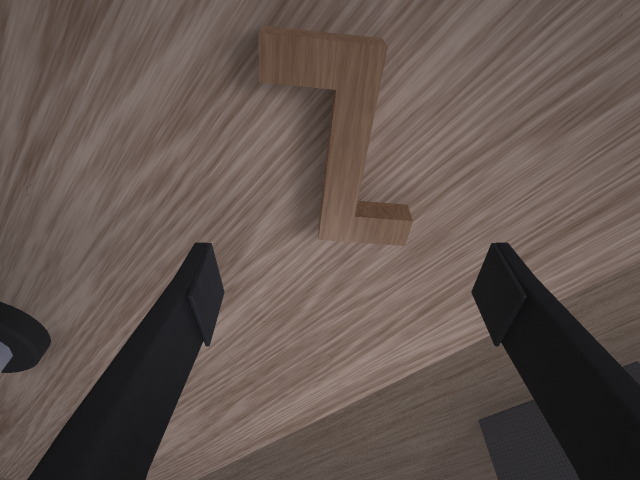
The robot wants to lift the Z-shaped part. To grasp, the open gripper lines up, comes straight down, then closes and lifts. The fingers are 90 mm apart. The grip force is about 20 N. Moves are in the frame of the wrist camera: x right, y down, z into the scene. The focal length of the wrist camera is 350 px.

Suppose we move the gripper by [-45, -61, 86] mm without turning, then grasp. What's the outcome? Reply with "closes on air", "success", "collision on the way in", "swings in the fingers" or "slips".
collision on the way in

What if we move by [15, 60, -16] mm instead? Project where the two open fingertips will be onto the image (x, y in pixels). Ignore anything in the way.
[253, 472] and [554, 472]

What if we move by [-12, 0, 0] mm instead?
[184, 269] and [445, 269]

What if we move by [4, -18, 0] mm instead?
[230, 217] and [491, 217]

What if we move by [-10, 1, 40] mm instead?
[223, 262] and [419, 262]

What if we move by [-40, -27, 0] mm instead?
[102, 189] and [364, 189]

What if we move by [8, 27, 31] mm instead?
[258, 325] and [467, 325]

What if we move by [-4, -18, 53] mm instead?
[241, 224] and [423, 224]

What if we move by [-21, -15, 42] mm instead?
[199, 227] and [393, 227]
